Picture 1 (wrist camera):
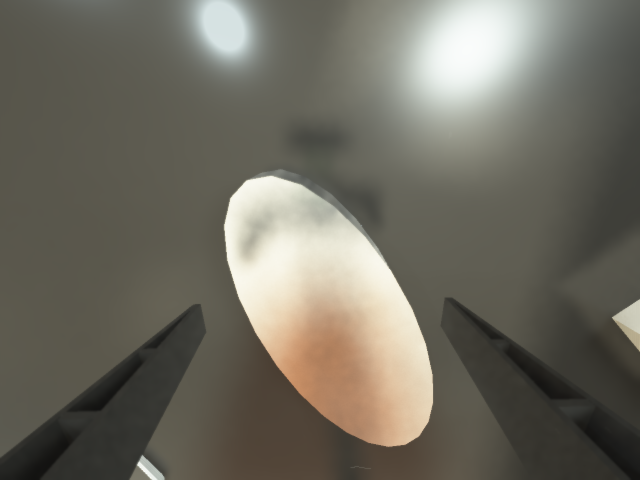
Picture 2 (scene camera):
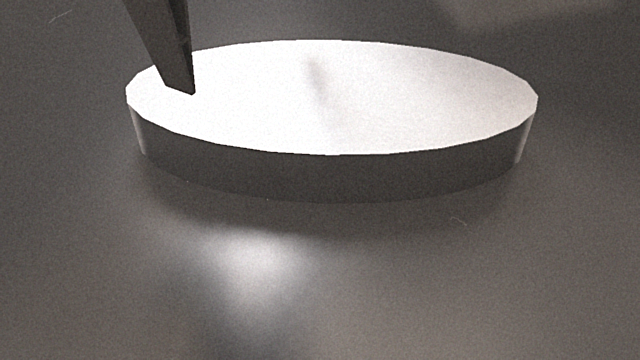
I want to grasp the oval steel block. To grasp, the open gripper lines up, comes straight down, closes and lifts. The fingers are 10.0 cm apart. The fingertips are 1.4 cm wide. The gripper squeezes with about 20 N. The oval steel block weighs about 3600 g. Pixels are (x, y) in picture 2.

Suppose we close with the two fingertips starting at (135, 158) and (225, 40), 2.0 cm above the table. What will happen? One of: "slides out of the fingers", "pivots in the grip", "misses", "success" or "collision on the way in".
slides out of the fingers
